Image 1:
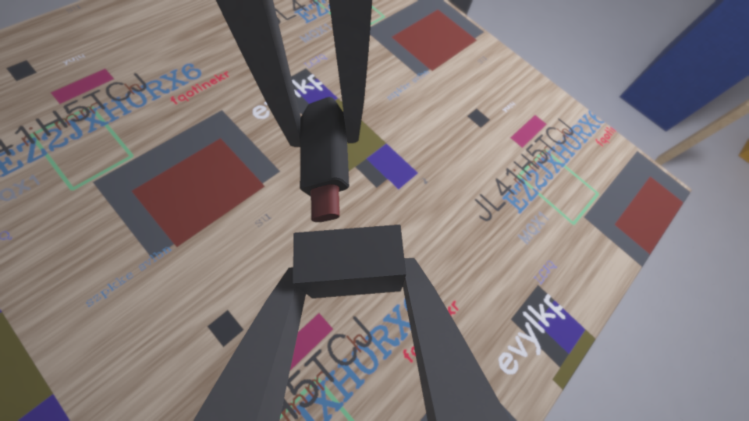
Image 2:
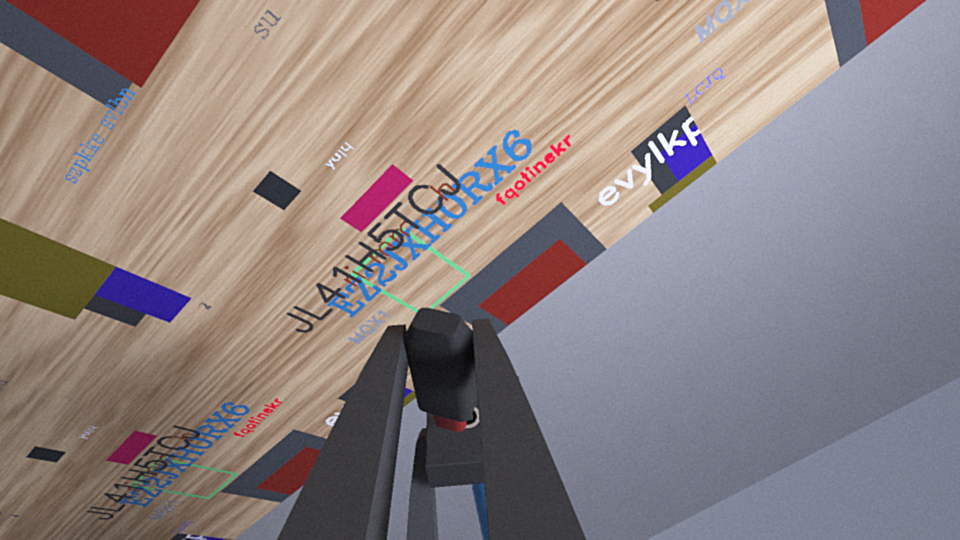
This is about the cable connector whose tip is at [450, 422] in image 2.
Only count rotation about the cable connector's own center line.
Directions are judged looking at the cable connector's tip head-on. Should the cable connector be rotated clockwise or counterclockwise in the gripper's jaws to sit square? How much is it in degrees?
clockwise, 22°
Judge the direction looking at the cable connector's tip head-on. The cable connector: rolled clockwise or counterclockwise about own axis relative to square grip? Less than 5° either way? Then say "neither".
counterclockwise
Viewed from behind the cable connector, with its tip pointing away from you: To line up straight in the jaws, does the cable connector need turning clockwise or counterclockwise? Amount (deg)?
counterclockwise, 22°
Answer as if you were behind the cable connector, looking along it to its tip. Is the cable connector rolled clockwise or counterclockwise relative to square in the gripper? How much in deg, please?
clockwise, 22°
